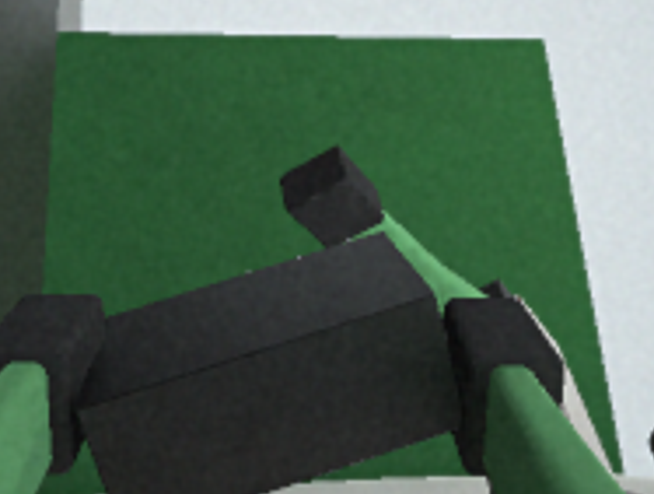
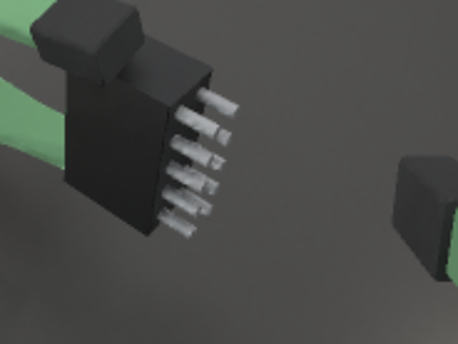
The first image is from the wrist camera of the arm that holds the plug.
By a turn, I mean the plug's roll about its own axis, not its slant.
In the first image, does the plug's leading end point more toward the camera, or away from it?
Away
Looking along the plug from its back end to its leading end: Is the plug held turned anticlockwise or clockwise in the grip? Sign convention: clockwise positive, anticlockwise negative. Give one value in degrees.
-17
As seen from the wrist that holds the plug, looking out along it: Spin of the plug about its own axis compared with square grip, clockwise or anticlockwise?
Anticlockwise
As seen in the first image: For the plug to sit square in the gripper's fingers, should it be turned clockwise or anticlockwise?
Clockwise
